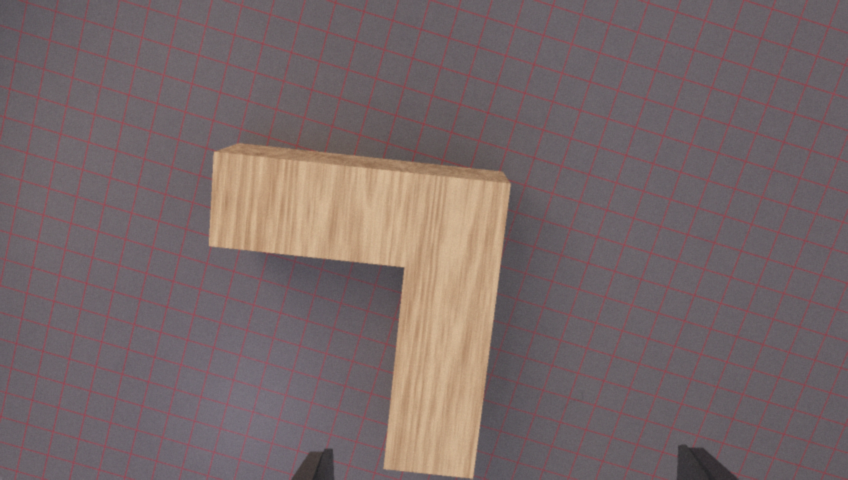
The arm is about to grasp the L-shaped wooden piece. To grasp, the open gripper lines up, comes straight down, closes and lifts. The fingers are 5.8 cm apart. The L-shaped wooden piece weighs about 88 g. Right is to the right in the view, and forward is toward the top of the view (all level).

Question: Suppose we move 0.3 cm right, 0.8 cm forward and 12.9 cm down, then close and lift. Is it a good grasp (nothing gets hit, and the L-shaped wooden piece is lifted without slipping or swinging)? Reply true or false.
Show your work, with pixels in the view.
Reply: Open fingertips: (392, 256) and (571, 253)
Their height above the table: 2.0 cm
Way in: a finger hits the L-shaped wooden piece at (385, 265).
Answer: false

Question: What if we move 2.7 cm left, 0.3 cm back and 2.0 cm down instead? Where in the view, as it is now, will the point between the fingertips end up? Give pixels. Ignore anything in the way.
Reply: (357, 429)
